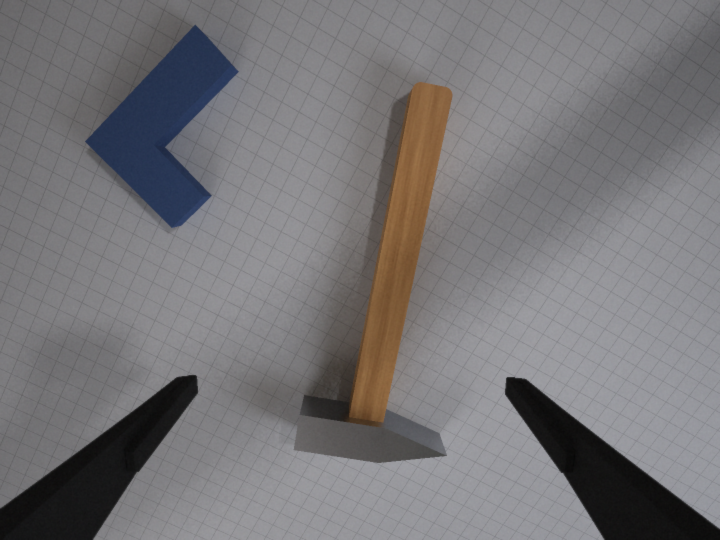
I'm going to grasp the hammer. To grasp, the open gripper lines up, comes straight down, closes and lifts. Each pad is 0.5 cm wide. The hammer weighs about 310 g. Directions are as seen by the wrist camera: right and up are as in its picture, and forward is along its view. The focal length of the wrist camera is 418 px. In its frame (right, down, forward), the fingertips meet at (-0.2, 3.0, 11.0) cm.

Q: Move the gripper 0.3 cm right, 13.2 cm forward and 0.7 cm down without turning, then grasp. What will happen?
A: It's held firmly, and lifts cleanly.

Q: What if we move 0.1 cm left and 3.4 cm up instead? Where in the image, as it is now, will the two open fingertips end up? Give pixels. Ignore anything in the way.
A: (196, 255) and (502, 258)

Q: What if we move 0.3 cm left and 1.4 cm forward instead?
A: (205, 370) and (476, 371)

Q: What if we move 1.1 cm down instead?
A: (198, 427) and (504, 428)

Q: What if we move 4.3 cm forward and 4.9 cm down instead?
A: (243, 486) and (464, 486)

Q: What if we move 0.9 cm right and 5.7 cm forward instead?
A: (277, 344) and (478, 345)

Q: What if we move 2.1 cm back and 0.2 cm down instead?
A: (161, 418) and (537, 419)

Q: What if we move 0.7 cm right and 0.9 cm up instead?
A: (225, 348) and (531, 350)

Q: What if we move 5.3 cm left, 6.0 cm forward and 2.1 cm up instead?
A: (124, 291) and (324, 293)
